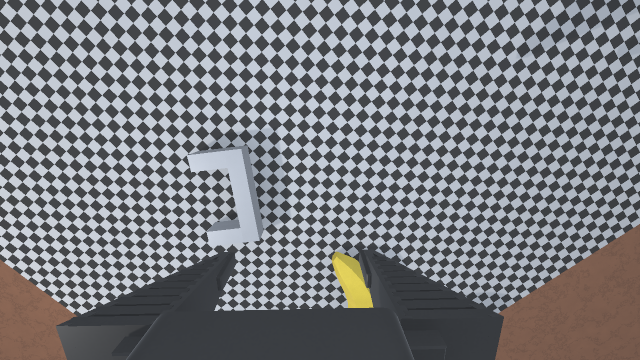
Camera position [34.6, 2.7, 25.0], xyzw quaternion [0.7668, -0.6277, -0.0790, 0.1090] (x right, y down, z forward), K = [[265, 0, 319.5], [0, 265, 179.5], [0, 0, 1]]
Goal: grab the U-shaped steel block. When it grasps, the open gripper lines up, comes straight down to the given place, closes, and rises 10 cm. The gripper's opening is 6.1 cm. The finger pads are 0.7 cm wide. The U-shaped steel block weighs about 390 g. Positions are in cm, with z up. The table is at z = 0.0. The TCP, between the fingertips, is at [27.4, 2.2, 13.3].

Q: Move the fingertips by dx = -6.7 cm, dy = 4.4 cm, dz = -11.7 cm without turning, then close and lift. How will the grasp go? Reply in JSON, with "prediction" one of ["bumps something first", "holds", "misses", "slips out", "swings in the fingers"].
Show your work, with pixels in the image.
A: Open fingertips: [217, 244] and [279, 243]
Their height above the table: 1.6 cm
Way in: a finger hits the U-shaped steel block at [214, 244].
Answer: {"prediction": "bumps something first"}
